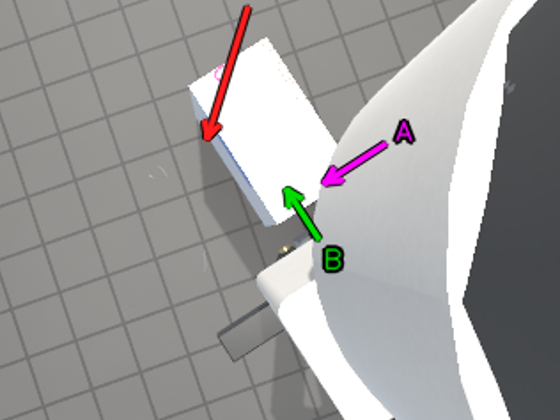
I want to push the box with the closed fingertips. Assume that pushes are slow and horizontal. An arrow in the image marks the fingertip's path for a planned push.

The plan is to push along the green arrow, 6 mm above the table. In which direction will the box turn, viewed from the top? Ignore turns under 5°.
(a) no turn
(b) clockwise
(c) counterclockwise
a
